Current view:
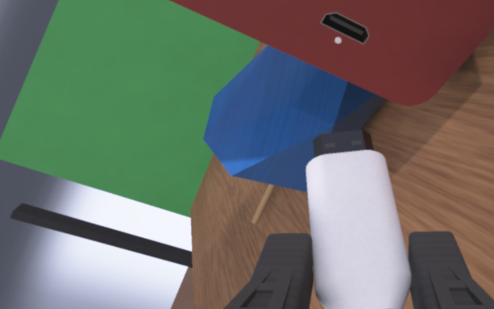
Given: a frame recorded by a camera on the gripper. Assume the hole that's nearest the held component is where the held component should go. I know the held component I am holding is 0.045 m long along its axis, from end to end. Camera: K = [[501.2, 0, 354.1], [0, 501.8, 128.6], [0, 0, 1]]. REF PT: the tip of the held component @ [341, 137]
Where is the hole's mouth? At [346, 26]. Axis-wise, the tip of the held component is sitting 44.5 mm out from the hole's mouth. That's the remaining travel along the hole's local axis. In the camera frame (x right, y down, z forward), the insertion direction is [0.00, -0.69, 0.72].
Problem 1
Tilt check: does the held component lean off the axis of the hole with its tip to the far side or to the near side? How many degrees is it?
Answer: 1 degree to the near side
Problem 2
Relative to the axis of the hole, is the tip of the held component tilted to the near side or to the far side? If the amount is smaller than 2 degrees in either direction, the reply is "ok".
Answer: ok
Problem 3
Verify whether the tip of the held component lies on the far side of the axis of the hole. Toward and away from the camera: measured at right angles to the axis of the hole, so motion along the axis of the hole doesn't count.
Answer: yes
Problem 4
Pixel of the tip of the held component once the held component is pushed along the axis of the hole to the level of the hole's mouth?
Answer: [344, 35]
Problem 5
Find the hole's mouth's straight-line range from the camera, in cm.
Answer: 15.4 cm
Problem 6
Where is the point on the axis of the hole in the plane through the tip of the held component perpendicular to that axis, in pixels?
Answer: [344, 128]
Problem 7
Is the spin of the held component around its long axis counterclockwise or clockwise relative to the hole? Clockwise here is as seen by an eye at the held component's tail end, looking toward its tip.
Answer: counterclockwise
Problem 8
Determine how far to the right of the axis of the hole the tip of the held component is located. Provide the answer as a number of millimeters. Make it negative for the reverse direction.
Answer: -1
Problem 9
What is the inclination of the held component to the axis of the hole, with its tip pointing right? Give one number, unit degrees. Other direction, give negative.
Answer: -7
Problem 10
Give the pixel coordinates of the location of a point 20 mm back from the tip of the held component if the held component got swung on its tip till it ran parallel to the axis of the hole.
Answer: [339, 203]
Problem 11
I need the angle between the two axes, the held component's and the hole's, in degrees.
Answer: 7
